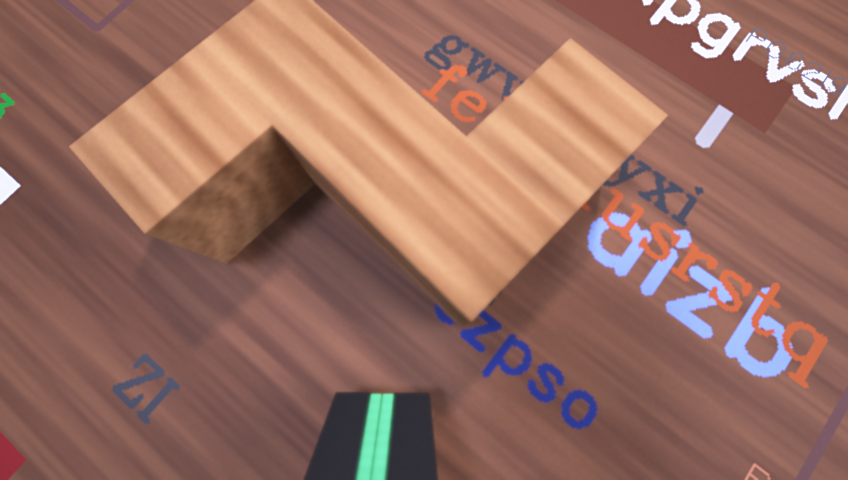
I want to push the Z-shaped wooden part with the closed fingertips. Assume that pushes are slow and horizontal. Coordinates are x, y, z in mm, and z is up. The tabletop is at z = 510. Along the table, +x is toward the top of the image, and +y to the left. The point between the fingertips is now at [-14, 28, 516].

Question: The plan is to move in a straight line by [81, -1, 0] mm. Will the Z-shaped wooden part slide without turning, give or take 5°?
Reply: No

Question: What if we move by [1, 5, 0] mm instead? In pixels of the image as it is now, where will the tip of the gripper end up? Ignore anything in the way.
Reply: [360, 416]
